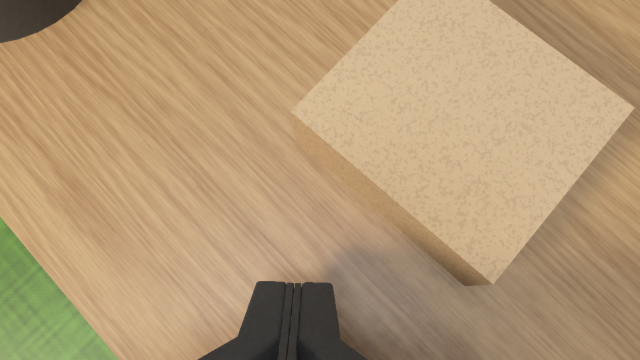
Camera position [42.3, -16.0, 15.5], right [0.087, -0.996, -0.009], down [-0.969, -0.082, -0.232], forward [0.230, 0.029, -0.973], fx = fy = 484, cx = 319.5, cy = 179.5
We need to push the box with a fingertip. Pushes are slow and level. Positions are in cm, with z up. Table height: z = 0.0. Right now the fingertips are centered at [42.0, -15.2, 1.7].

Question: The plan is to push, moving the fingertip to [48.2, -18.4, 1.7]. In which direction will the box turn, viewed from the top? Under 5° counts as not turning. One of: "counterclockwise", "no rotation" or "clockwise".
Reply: clockwise

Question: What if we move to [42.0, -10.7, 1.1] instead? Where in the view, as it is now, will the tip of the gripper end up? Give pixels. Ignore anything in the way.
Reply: [142, 288]
